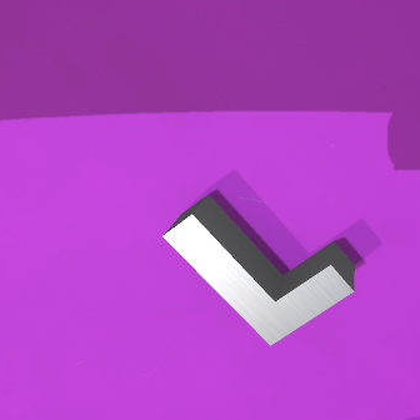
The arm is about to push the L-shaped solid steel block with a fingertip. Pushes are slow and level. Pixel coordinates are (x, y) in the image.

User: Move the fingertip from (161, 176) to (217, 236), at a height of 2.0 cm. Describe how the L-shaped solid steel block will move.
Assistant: It slides along with almost no turn.
